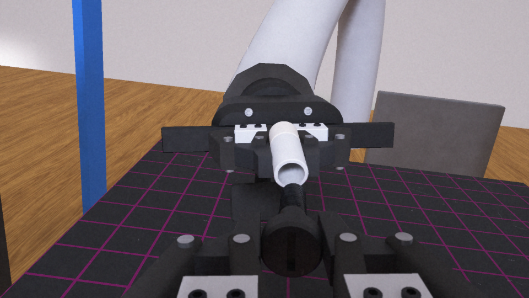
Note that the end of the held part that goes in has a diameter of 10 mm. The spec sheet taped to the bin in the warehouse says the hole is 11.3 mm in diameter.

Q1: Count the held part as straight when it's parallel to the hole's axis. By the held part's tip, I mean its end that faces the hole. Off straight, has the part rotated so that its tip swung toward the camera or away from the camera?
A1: Away from the camera
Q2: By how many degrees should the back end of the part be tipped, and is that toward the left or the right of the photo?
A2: 5°, toward the right.
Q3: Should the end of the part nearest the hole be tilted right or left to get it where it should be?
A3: left
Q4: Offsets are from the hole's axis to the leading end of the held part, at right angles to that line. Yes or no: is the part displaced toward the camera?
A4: No
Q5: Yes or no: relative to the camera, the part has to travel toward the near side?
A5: Yes
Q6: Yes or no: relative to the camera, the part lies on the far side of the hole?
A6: Yes
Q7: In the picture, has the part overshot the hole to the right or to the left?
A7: It has overshot to the left.
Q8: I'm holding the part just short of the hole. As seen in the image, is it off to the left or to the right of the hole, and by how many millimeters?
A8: To the left, 1 mm
